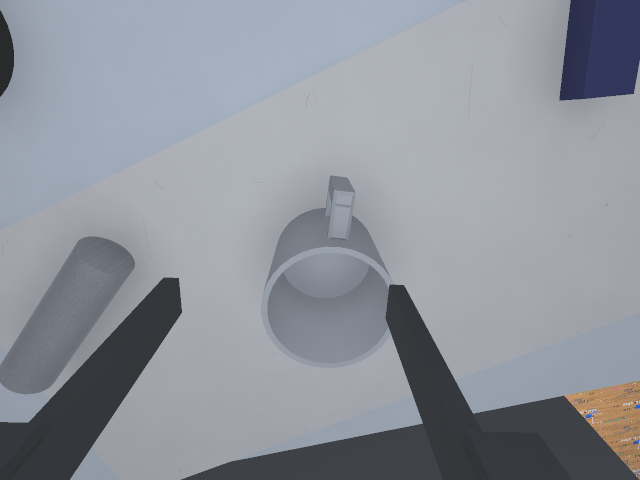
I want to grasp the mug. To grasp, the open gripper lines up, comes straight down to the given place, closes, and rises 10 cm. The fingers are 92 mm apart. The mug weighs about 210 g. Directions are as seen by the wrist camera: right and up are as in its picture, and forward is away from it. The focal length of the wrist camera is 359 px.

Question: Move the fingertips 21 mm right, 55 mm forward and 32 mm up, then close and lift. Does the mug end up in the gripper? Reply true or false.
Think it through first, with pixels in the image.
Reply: Open fingertips: (251, 227) and (404, 233)
Their height above the table: 60 mm
Way in: clear.
The fingers overlap it by 26 mm from their tips.
Width at the pads: 11 mm
Once gripped, the pads press on it head-on.
Weight: about 210 g
Center of mass: (328, 267), 31 mm horizontally from the middle of where it's gripped
The pads can hold that.
Answer: true
